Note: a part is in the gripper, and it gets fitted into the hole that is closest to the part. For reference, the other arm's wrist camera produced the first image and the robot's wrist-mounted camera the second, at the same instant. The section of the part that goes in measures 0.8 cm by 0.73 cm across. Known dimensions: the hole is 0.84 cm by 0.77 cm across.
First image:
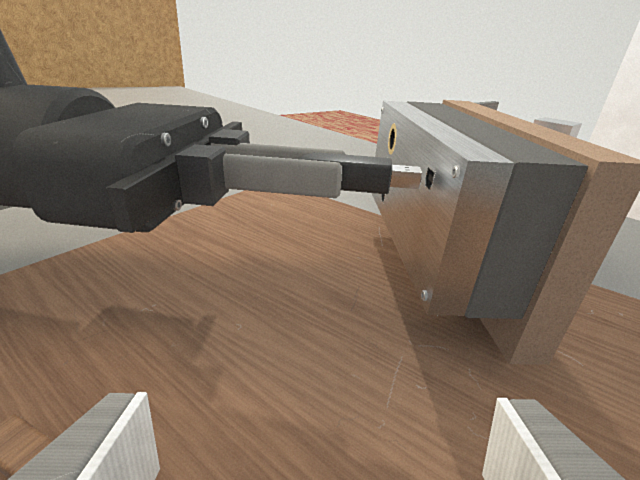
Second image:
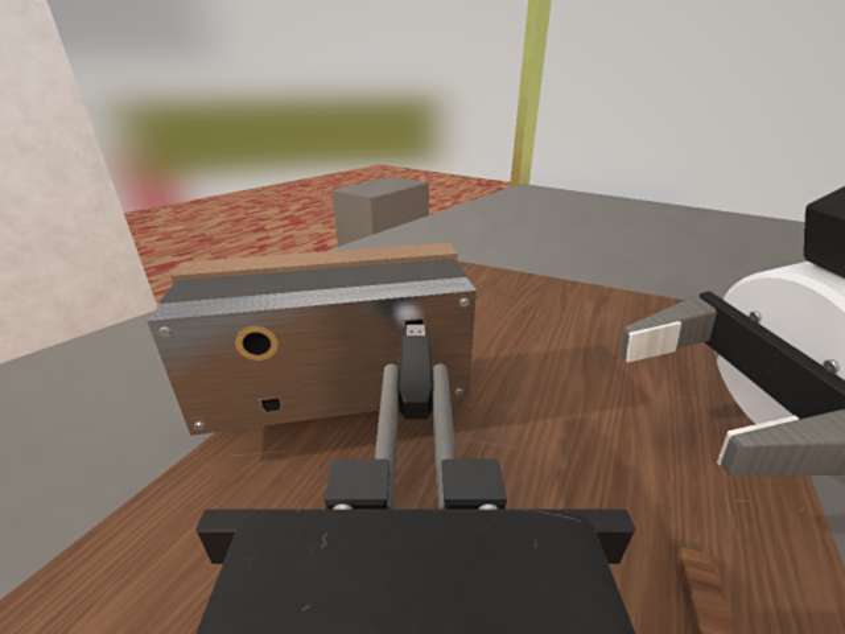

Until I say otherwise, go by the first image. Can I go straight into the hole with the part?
No. Swing the part's back end 11° to the near side, pivoting on its tip. Then push it straight in.
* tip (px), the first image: (420,178)
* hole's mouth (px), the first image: (429,178)
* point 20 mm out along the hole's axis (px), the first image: (381,176)
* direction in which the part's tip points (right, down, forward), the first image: [0.99, 0.10, -0.11]
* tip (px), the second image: (415,331)
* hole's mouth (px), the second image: (414,327)
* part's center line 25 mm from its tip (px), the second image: (415,365)
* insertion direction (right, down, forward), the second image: [-0.18, -0.48, 0.86]
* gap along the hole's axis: 3.9 mm
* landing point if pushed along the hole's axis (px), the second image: (414,327)
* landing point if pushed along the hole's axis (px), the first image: (429,178)
